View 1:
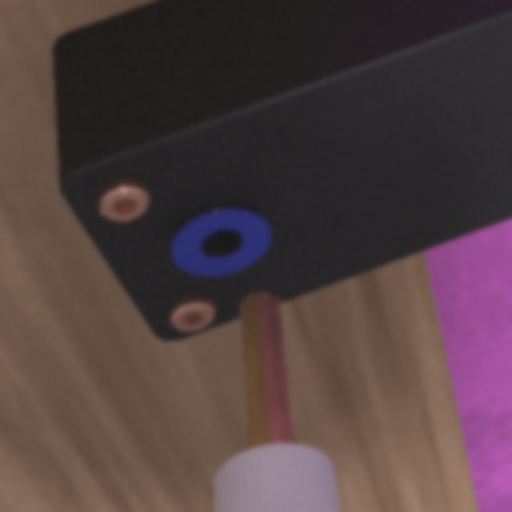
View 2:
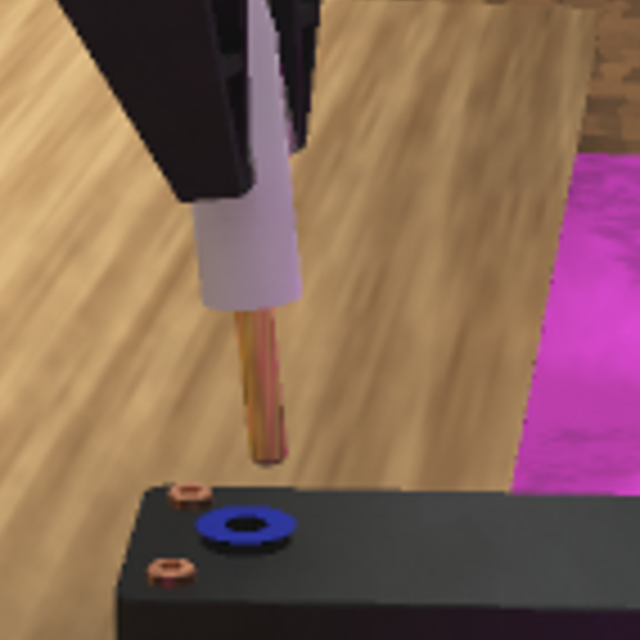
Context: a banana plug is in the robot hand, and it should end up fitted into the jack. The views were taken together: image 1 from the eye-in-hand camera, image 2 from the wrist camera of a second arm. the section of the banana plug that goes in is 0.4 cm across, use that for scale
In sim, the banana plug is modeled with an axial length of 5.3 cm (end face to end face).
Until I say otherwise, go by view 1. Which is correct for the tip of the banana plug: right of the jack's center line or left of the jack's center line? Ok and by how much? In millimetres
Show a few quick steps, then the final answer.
Leading end at (259, 299), jack at (221, 243)
Gap along the axis ≈ 7.5 mm
Pushed straight in, it lands at (246, 238)
Its miss has a component of 25.2 px right
Scale that way ≈ 9.54 px/mm
Offset = 25.2 / 9.54 = 2.6 mm
Answer: 2.6 mm right
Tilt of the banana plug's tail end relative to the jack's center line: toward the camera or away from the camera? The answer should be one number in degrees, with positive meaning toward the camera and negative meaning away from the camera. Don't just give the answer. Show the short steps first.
Leading end at (259, 299)
10 mm back along its center line: (267, 392)
If it were straight, that would be at (279, 392)
The difference has a component of 2.5 px toward the camera
At about 5.87 px/mm, that's 2.5 / 5.87 = 0.4 mm
Its tail end leans asin(0.4 / 10) = 2° that way, so its leading end points away from the camera
Answer: 2
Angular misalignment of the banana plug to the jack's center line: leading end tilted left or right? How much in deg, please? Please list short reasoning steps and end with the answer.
Leading end at (259, 299)
10 mm back along its center line: (267, 392)
If it were straight, that would be at (279, 392)
The difference has a component of 12.1 px left
At about 10.86 px/mm, that's 12.1 / 10.86 = 1.1 mm
Its tail end leans asin(1.1 / 10) = 6° that way, so its leading end points right
Answer: 6° right
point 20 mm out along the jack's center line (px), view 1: (256, 423)
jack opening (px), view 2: (246, 524)
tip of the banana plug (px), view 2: (269, 461)
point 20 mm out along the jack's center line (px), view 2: (245, 348)
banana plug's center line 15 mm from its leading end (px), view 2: (255, 325)
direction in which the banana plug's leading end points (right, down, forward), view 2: [0.05, 0.95, 0.30]
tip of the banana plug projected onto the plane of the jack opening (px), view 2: (269, 527)
